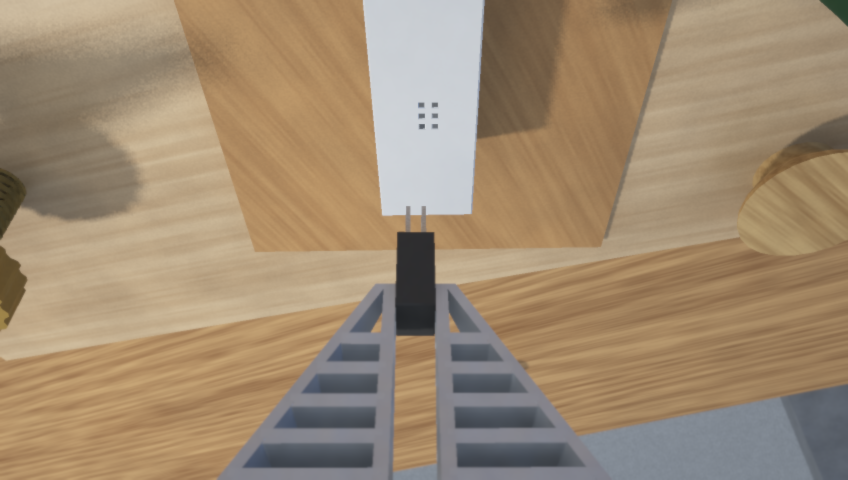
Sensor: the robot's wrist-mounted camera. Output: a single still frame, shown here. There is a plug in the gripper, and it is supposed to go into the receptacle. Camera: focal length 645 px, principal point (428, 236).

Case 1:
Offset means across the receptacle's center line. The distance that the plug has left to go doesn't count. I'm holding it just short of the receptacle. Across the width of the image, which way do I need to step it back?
To the right.
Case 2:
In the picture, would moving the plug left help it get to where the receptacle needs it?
No
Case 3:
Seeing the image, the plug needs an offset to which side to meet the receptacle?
The right
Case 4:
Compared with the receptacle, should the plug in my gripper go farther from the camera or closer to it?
It should go closer to the camera.
